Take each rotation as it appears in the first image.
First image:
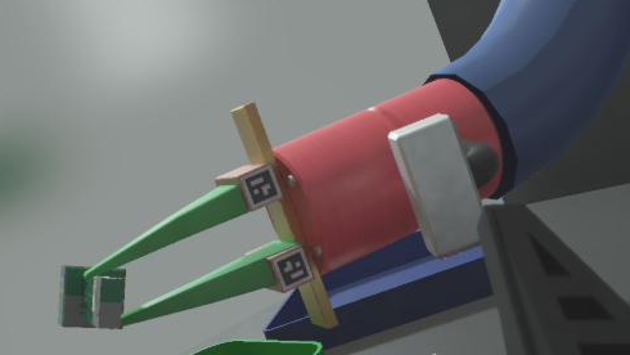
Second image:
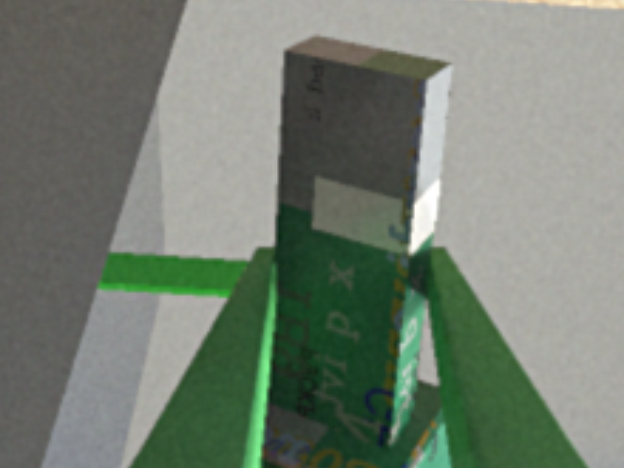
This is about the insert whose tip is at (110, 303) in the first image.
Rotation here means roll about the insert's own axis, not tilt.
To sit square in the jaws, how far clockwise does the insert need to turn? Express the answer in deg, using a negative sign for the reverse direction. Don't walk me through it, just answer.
-27
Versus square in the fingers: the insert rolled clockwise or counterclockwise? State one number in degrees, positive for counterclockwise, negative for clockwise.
-27
